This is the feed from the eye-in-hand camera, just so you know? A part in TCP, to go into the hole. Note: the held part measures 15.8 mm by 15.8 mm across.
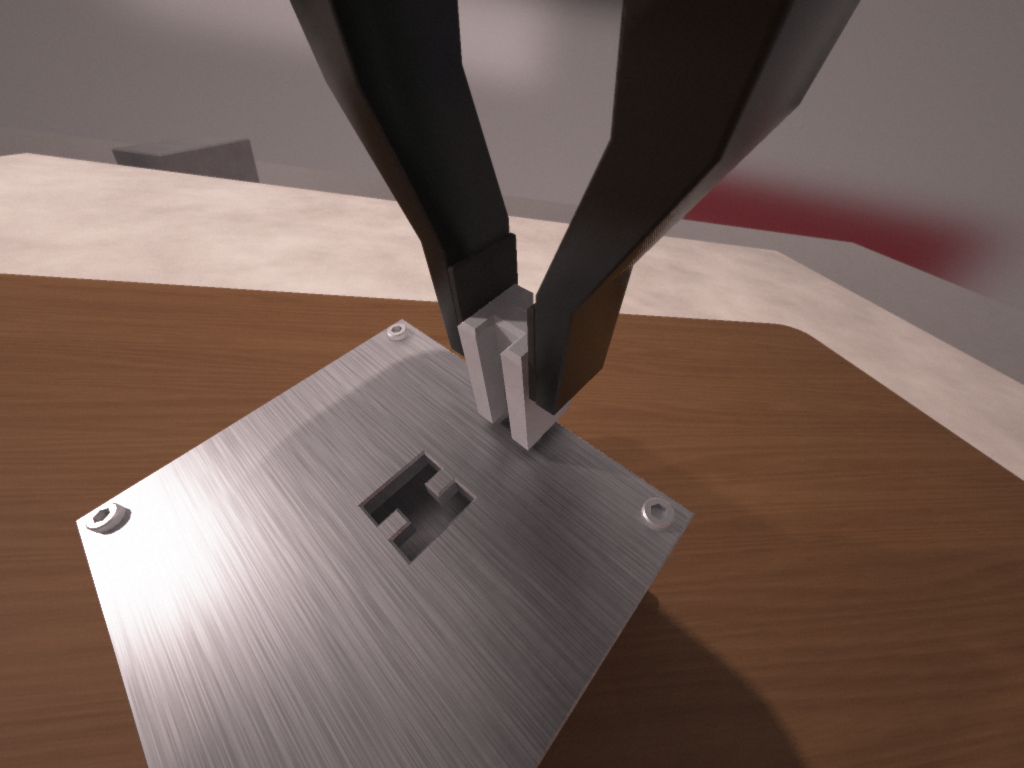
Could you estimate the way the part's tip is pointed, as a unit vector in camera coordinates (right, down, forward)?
[0.07, 0.62, 0.78]
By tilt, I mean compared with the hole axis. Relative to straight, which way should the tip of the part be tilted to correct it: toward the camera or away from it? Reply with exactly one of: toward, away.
toward
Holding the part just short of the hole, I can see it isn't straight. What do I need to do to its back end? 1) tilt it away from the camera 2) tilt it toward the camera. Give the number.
1
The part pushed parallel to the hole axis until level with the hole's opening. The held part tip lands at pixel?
(525, 417)
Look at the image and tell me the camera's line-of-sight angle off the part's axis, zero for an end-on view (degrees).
34
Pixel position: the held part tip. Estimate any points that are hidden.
(524, 411)
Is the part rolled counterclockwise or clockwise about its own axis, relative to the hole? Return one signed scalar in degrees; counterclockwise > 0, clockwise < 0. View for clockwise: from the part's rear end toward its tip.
0
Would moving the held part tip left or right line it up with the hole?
Left
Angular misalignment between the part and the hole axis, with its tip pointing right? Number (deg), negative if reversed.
1
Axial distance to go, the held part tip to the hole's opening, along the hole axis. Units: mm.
2.6 mm
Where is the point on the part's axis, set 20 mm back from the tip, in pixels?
(520, 355)
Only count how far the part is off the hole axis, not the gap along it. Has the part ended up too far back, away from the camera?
Yes
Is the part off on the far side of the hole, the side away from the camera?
Yes
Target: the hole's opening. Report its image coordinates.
(417, 501)
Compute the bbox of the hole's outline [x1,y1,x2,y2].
[364, 457, 471, 554]
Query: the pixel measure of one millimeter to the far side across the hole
4.3
